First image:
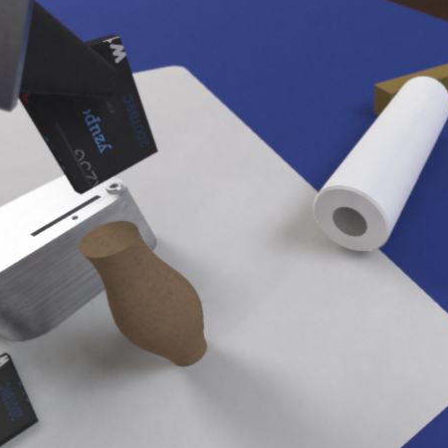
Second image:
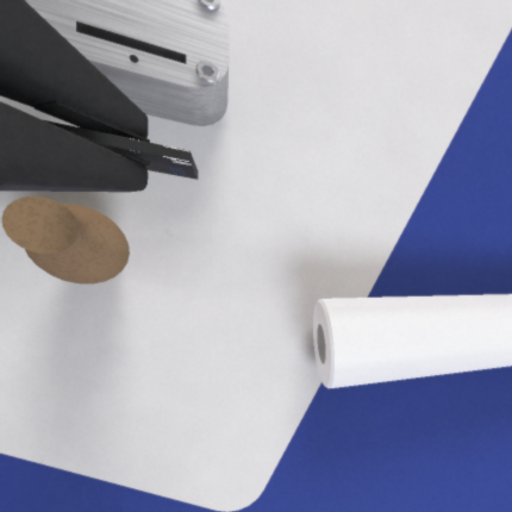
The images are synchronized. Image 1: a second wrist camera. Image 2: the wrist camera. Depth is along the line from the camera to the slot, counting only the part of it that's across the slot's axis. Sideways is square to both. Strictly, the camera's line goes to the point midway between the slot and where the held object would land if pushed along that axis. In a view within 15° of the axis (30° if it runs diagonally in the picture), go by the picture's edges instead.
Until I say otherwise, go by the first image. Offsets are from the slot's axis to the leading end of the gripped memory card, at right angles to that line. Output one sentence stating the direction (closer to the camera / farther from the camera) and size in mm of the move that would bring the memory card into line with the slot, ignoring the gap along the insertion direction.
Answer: Move it 36.9 mm farther from the camera.

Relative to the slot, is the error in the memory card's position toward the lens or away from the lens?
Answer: Toward the lens

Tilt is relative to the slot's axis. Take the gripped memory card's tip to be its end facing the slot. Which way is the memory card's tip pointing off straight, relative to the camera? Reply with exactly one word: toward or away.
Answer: away

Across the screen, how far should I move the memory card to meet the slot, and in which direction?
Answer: 18.5 mm to the left

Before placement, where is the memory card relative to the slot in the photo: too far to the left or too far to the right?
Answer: It's too far to the right.

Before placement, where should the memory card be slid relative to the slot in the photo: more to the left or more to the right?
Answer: It should be slid more to the left.

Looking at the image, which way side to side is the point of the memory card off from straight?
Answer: Left

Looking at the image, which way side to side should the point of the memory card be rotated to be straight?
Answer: Right

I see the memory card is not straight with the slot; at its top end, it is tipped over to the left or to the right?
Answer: It is tipped to the right.
